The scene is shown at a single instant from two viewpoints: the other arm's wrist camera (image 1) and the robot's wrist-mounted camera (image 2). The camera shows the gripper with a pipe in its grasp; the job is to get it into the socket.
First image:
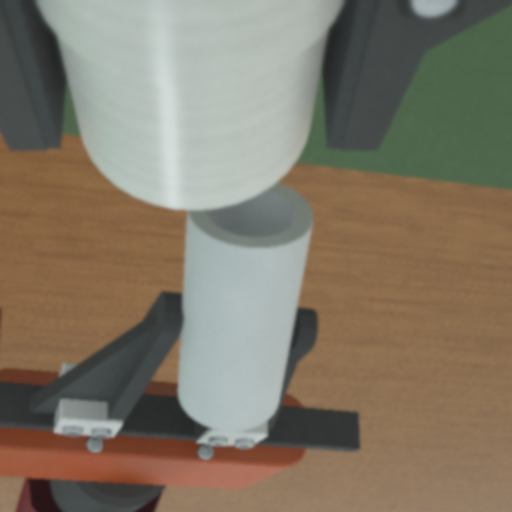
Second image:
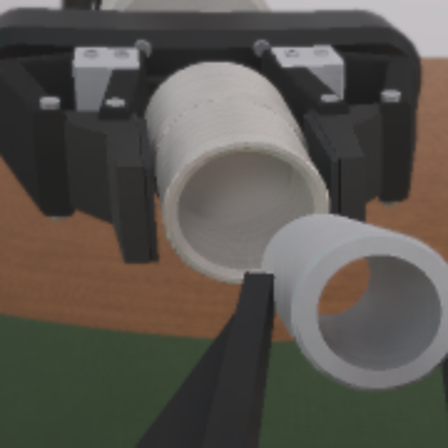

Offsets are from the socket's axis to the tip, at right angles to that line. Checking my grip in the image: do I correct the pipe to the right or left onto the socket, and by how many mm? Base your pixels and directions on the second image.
Left, 8.9 mm
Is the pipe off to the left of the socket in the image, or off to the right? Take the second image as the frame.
It's off to the right.
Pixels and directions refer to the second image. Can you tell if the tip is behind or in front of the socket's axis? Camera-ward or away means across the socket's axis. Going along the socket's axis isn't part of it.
Behind
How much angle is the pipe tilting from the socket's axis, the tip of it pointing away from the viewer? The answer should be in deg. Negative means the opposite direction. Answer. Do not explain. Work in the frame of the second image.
24
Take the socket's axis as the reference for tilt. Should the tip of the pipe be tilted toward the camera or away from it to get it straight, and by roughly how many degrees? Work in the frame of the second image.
Toward the camera, 24°
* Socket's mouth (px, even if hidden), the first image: (194, 111)
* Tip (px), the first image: (250, 210)
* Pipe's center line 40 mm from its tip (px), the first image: (231, 371)
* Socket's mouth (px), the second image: (247, 215)
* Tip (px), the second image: (324, 273)
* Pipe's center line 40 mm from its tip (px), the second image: (368, 305)
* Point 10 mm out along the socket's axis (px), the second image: (256, 238)
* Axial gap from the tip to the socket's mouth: 0.0256 m
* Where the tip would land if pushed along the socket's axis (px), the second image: (294, 212)
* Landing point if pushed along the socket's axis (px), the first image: (258, 112)
